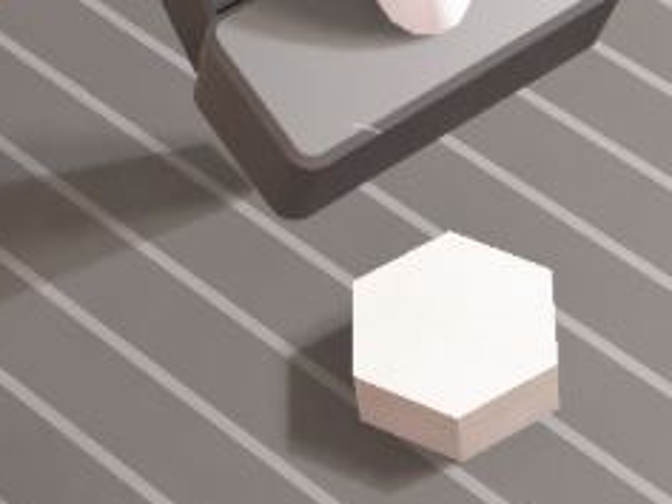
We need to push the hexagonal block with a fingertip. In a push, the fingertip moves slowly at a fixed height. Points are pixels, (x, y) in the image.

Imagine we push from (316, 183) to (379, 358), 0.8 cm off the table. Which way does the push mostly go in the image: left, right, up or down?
down

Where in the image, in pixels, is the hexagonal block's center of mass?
(455, 345)

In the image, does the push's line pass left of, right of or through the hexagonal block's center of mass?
Left of it

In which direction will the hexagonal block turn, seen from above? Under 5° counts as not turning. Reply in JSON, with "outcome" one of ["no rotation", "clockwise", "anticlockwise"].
{"outcome": "anticlockwise"}
